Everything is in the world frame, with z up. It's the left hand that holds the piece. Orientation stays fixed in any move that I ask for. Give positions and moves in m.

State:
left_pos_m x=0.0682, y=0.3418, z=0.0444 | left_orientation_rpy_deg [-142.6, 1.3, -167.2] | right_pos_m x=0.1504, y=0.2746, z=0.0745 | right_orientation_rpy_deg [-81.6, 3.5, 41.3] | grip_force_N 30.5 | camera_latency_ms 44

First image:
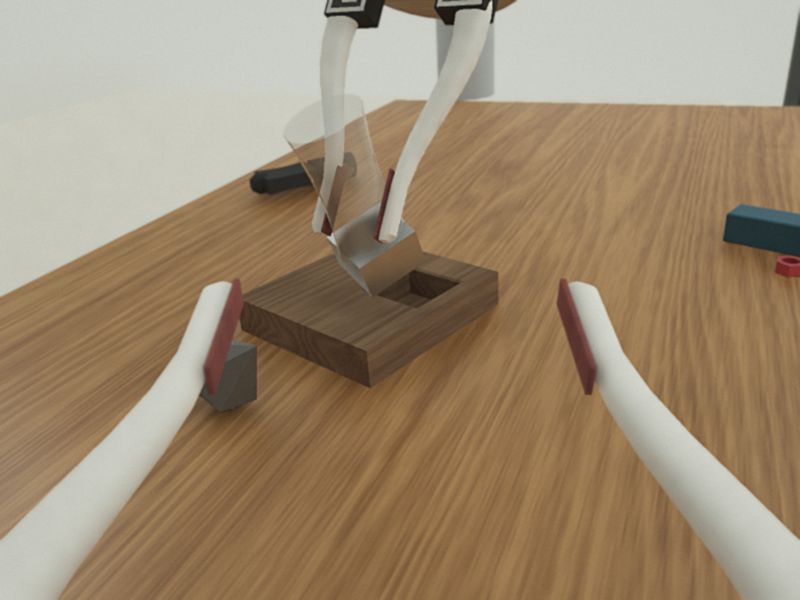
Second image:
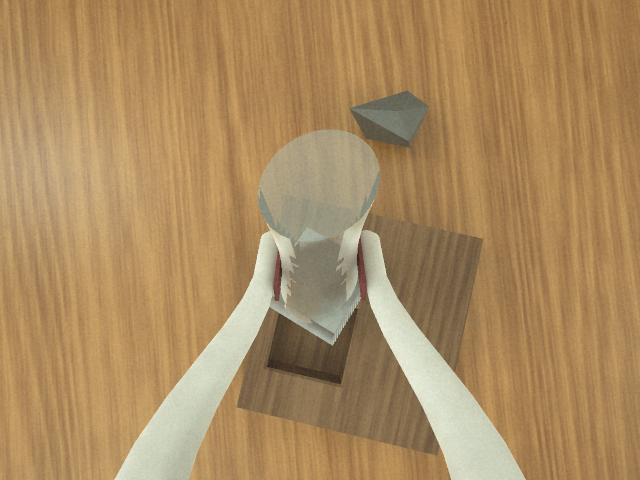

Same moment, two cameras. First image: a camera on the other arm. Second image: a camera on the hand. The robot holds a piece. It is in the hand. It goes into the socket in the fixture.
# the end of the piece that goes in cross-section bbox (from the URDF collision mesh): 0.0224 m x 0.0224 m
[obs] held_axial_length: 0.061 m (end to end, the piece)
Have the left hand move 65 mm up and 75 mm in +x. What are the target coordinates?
x=0.1432, y=0.3418, z=0.1094
